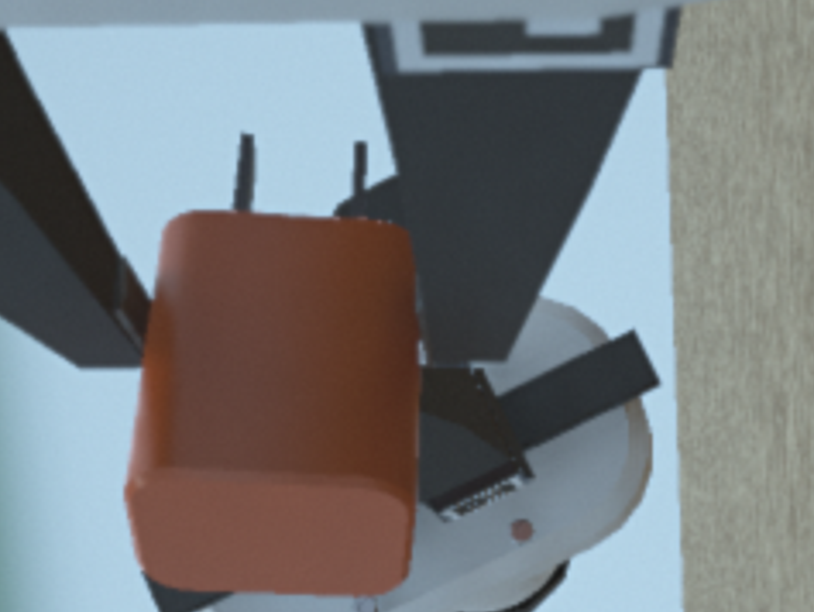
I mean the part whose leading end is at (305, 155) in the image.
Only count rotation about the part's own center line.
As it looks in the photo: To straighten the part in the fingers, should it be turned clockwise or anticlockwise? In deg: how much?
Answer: 7° anticlockwise
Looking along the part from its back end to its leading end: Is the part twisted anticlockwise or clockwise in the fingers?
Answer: Clockwise
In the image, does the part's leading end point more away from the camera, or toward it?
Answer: Away
